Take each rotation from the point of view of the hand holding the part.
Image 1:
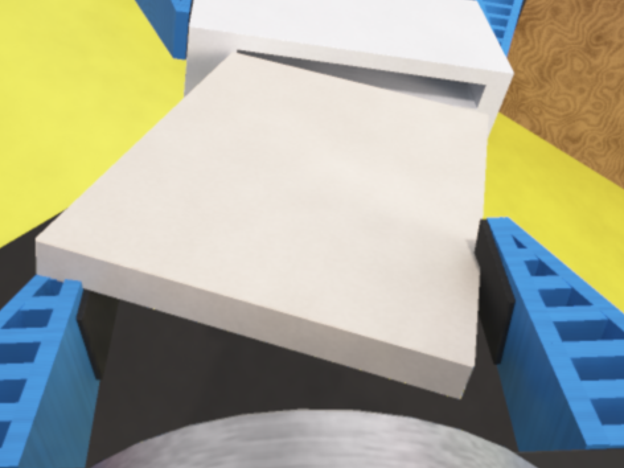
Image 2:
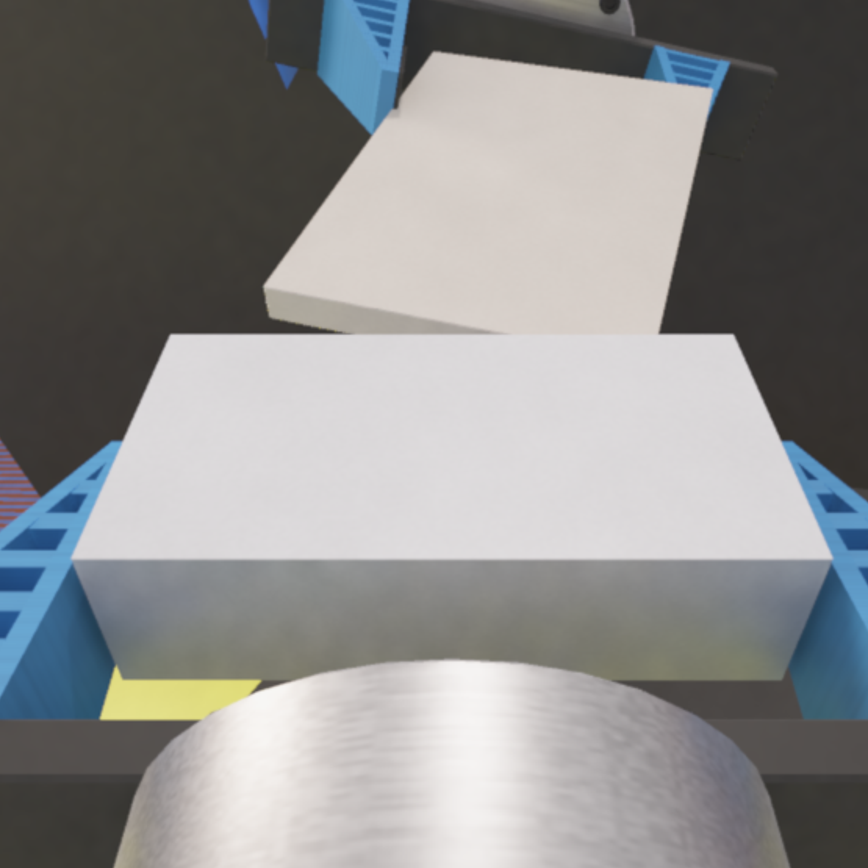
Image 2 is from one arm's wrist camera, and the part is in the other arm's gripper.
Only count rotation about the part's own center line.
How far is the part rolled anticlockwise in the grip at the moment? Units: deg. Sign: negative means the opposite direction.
-12
